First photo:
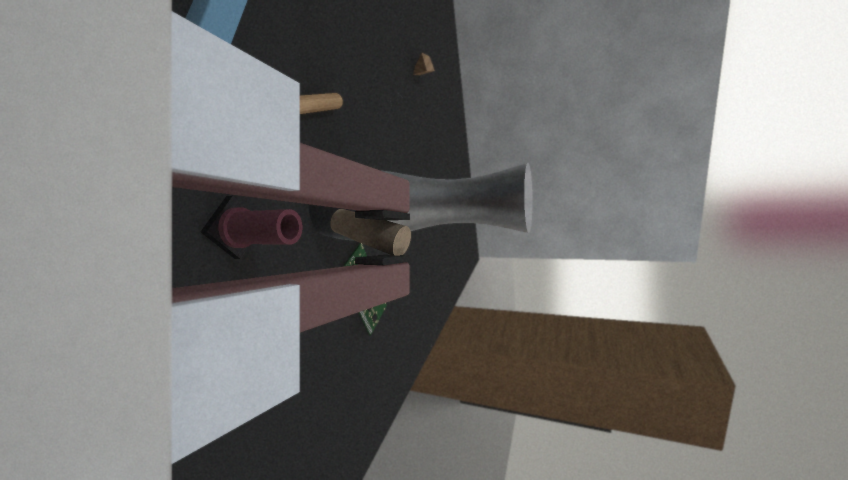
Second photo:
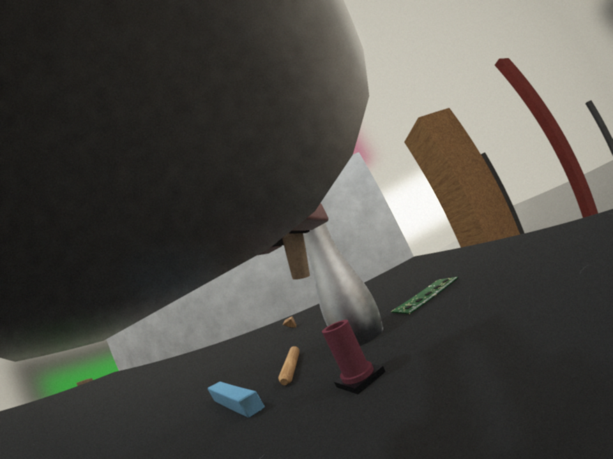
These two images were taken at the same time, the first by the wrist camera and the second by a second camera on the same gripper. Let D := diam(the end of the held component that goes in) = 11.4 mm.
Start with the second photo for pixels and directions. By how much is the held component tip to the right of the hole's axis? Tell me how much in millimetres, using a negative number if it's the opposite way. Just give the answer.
-5.6
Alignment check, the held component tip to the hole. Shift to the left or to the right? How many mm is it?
5.6 mm right
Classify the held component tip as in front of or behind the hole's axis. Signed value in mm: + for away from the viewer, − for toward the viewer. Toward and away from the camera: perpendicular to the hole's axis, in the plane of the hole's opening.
-7.2
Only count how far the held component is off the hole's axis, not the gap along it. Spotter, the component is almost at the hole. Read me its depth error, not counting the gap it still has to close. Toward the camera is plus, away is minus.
+7.2 mm
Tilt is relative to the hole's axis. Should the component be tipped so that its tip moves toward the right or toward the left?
Its tip should move toward the right.
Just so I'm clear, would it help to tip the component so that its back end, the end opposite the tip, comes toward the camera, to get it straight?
No
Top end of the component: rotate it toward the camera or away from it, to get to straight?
Away
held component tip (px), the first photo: [339, 220]
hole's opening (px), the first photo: [290, 226]
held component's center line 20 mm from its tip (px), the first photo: [378, 233]
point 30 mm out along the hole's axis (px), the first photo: [342, 226]
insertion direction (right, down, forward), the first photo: [-0.91, 0.00, 0.41]
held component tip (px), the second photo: [301, 277]
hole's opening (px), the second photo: [334, 326]
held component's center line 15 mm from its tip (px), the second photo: [295, 250]
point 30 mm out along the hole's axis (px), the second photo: [313, 280]
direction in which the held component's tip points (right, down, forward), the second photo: [0.20, 0.98, -0.02]
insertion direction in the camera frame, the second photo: [0.41, 0.89, -0.18]
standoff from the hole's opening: 34.7 mm
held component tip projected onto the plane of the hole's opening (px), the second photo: [327, 332]
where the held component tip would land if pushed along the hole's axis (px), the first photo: [275, 222]
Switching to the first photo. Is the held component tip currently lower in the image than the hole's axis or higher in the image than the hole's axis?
higher
